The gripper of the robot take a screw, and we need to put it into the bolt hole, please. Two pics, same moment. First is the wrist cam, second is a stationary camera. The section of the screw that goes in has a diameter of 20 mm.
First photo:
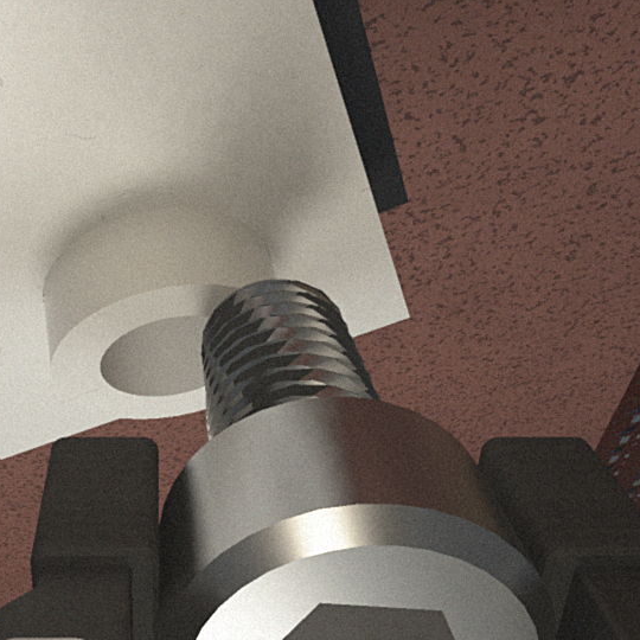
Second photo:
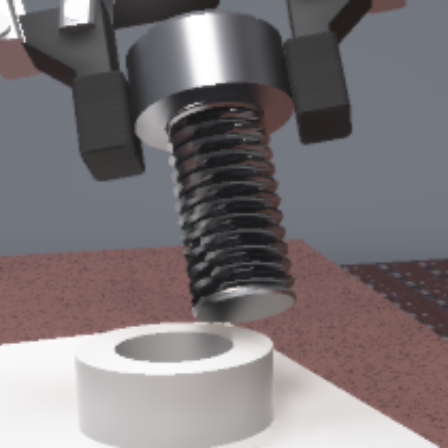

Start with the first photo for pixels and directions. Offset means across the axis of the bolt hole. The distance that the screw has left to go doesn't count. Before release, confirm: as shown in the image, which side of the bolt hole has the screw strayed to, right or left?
Right

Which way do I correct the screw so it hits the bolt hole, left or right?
left

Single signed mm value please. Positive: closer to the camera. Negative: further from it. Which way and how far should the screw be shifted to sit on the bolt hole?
-6

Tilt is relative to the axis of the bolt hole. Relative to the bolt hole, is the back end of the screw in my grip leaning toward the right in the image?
No

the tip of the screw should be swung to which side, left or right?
left

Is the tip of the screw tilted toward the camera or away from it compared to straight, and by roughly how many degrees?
Away from the camera, 30°
